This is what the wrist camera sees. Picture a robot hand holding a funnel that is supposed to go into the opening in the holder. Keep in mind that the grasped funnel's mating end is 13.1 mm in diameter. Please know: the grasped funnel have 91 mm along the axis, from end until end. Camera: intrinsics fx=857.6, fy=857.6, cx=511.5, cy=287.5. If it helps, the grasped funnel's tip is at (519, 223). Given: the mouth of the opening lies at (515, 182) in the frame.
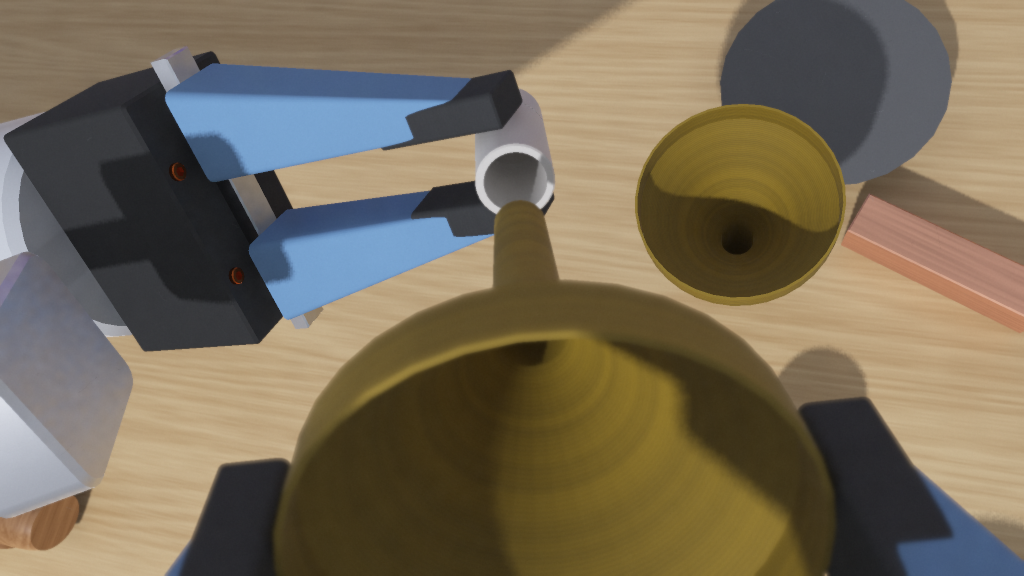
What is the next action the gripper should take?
It's lined up and straight, so push it straight in.

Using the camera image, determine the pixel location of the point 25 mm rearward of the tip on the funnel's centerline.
(526, 283)

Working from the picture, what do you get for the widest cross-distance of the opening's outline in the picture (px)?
64 px

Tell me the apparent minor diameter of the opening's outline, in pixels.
59 px

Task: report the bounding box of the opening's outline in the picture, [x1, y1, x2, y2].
[483, 152, 547, 211]

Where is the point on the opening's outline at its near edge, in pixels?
(512, 152)

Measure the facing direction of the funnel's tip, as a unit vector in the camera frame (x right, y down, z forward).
[-0.04, -0.49, 0.87]

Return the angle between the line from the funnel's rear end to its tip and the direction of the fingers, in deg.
0 degrees

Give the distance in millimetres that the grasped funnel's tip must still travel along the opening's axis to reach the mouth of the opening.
21.9 mm

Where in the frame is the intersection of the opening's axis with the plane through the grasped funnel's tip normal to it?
(519, 223)

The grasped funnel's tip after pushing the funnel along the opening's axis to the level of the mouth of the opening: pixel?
(515, 182)
